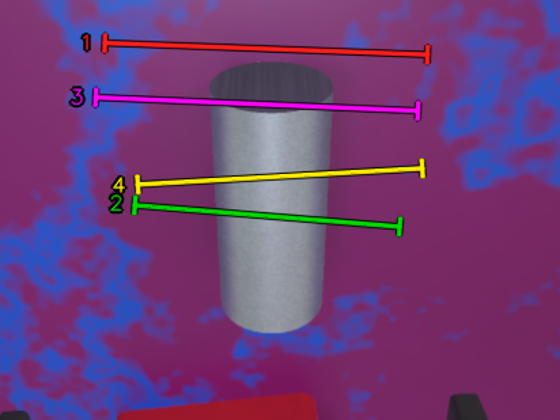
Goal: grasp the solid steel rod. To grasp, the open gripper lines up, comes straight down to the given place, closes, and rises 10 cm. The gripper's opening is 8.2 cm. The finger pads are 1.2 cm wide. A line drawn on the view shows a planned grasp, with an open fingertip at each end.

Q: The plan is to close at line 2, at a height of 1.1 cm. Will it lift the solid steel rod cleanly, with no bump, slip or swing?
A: Yes.
